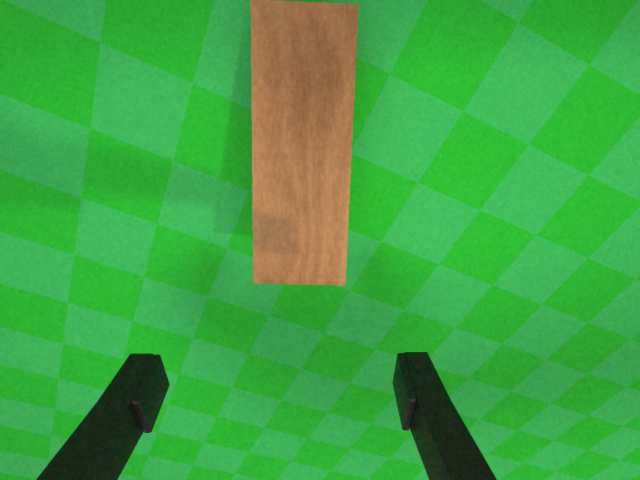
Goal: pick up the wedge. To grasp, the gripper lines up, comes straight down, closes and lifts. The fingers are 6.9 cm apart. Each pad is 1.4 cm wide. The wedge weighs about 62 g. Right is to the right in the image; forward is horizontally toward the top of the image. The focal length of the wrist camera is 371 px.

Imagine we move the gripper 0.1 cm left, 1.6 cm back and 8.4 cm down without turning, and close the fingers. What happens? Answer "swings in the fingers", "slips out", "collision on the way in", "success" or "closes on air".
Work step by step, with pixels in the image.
Open fingertips: (225, 255) and (358, 255)
Their height above the table: 1.6 cm
Way in: clear.
The fingers overlap it by 2.5 cm from their tips.
Width at the pads: 4.1 cm
Once gripped, the pads press on it head-on.
Weight: about 62 g
Center of mass: (302, 182), 3.8 cm horizontally from the middle of where it's gripped
The pads can hold that.
Answer: success

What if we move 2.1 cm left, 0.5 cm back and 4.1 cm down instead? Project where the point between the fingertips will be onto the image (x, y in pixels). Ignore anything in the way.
(238, 293)

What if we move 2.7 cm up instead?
(272, 462)

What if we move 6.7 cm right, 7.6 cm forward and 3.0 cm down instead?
(525, 80)

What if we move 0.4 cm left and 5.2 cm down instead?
(281, 267)

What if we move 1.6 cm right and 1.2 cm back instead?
(333, 392)

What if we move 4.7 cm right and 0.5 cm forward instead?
(438, 354)

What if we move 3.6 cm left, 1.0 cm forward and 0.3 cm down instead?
(156, 338)

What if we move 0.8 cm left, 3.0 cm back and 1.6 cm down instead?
(267, 386)
